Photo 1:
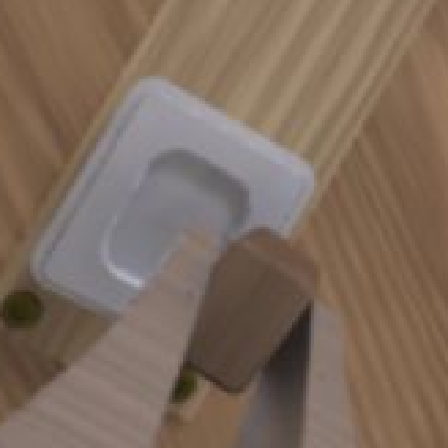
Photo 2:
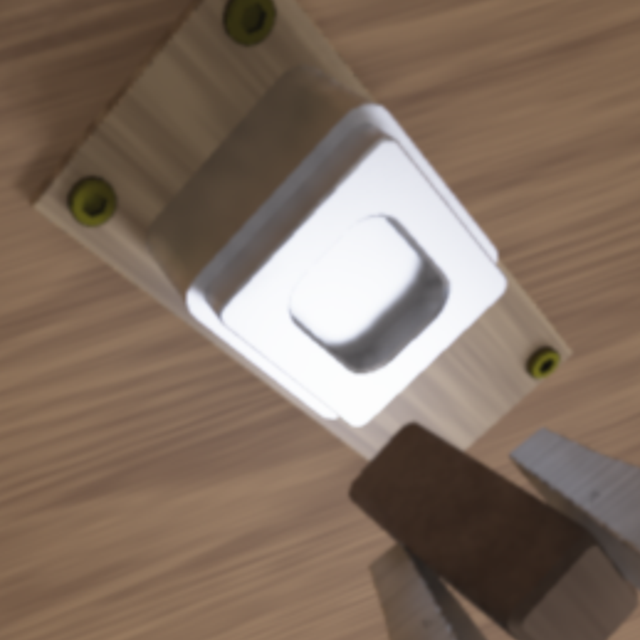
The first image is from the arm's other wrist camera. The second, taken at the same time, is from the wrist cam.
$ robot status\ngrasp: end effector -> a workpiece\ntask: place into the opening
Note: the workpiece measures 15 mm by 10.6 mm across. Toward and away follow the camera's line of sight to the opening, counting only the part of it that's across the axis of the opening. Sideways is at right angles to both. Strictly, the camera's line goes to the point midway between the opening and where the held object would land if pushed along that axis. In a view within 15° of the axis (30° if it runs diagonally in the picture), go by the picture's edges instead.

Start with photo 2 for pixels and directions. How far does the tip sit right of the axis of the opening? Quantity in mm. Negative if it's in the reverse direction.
-11.6
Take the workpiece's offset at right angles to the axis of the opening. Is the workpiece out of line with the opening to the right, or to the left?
left
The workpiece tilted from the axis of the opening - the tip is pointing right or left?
Left
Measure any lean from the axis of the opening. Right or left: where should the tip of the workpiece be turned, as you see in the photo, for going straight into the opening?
right
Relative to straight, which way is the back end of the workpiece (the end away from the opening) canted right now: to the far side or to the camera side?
Camera side
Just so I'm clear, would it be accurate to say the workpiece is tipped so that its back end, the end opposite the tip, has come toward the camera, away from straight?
Yes
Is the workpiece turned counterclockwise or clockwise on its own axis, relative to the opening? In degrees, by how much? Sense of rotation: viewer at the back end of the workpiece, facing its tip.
Clockwise, 5 degrees
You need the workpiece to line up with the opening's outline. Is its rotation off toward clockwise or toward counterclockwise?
It's off toward clockwise.
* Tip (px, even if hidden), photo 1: (260, 289)
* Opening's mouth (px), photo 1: (178, 226)
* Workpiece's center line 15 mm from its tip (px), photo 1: (246, 306)
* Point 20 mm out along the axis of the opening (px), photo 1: (178, 247)
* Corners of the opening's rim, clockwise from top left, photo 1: (164, 141), (258, 193), (191, 308), (94, 260)
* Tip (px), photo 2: (405, 484)
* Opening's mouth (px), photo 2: (372, 300)
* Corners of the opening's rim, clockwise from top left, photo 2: (377, 204), (458, 295), (367, 382), (278, 306)
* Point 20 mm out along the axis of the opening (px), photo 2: (467, 389)
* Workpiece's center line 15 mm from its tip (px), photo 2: (511, 561)
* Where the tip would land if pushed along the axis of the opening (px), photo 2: (307, 368)
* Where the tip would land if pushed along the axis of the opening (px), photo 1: (247, 259)
